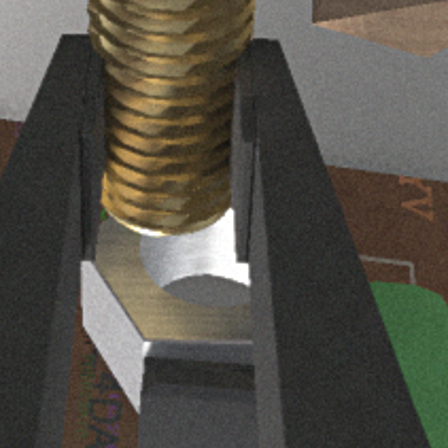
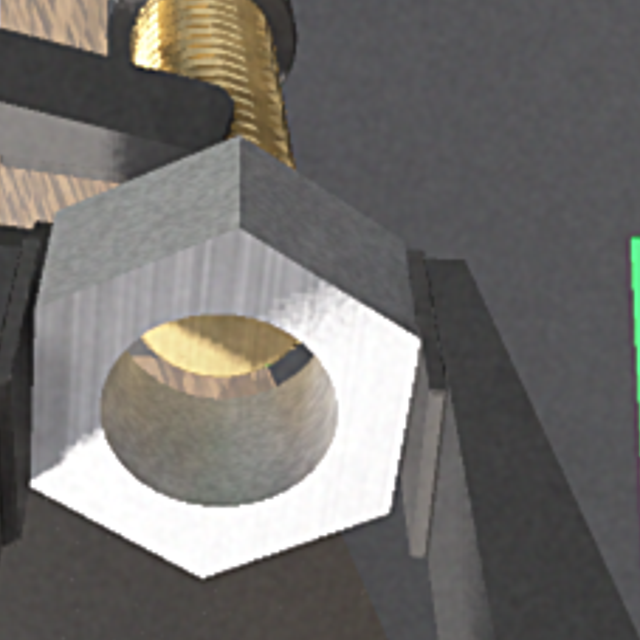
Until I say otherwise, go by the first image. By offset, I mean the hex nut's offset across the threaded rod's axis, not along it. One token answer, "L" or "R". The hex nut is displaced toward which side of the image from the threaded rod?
R
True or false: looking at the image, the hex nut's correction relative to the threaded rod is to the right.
False
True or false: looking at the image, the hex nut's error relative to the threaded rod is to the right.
True
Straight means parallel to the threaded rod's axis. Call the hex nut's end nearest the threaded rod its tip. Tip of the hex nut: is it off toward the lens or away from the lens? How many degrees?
Away from the lens, 3°
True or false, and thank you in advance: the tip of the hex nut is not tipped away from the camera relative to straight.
False
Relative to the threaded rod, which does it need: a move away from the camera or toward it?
away
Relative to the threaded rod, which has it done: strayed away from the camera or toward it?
toward
